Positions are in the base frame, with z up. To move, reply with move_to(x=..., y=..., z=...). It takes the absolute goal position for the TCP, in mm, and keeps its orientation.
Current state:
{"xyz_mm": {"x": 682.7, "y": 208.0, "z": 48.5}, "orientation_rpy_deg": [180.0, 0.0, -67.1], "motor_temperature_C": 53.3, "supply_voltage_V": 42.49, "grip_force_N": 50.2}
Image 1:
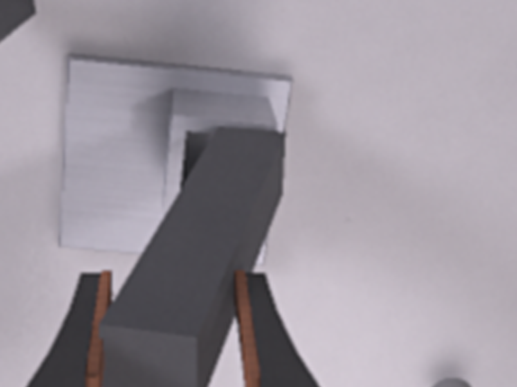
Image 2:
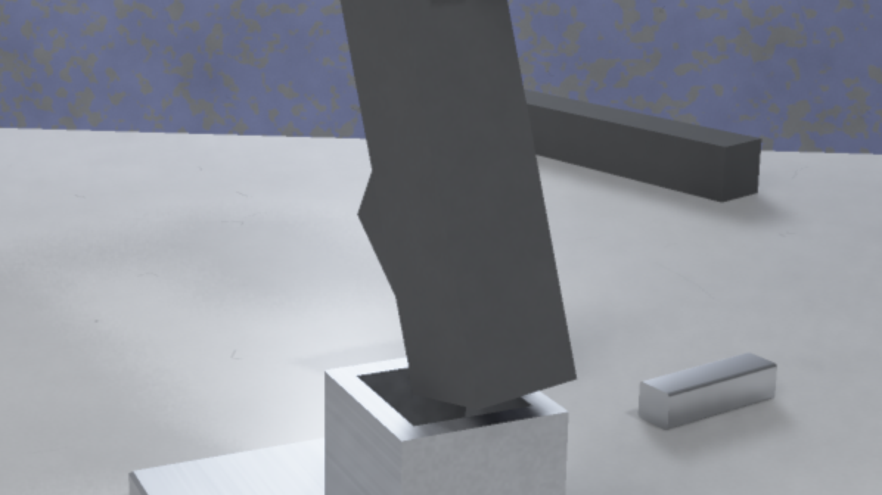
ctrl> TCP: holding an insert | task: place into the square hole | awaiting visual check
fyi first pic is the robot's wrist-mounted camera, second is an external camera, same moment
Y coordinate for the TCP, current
208.0
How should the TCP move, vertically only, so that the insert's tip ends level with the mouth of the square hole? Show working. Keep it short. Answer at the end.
Now at {"x": 682.7, "y": 208.0, "z": 48.5}
Move by {"x": 0.0, "y": 0.0, "z": -2.7}
x: 682.7 + 0.0 = 682.7
y: 208.0 + 0.0 = 208.0
z: 48.5 - 2.7 = 45.8
Answer: move_to(x=682.7, y=208.0, z=45.8)
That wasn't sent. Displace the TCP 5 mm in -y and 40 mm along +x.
move_to(x=722.7, y=203.0, z=48.5)
